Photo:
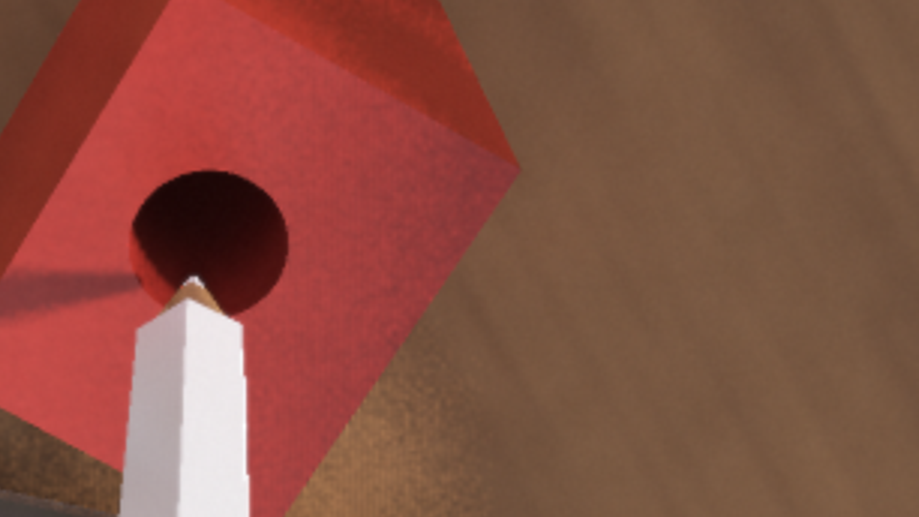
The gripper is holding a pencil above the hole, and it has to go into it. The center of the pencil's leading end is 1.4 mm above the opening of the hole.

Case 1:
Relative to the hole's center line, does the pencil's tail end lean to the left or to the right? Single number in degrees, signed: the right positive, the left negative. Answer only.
-2

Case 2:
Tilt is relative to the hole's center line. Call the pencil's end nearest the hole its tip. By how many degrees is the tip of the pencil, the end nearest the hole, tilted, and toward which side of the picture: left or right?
2° to the right

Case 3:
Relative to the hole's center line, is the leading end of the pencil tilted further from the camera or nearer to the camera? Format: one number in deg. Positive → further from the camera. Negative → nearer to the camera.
+3

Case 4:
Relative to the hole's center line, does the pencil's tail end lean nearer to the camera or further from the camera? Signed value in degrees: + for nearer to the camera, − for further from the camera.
+3

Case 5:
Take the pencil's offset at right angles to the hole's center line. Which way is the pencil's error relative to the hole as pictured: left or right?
Left

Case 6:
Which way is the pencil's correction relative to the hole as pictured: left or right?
Right

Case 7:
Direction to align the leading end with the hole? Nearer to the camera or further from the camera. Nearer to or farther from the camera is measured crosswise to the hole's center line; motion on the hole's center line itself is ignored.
Nearer

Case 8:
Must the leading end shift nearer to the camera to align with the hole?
Yes

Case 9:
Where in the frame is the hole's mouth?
x=208, y=245

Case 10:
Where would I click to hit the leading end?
x=193, y=281

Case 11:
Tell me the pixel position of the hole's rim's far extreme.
x=214, y=319

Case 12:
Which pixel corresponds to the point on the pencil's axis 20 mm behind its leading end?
x=190, y=381

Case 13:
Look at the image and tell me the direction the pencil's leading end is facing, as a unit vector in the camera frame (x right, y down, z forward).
[0.10, -0.30, 0.95]

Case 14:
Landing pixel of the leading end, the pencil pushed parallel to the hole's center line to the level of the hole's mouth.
x=192, y=274
